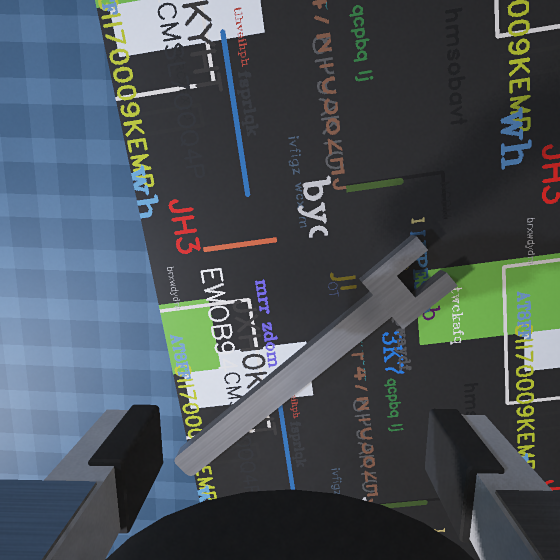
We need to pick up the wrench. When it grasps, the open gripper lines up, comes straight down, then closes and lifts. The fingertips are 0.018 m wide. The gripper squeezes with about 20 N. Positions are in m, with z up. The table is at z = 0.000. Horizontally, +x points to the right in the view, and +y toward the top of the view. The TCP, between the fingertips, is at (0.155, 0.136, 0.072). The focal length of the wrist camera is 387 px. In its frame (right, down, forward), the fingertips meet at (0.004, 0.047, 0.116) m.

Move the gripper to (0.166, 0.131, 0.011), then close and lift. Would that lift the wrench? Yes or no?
No
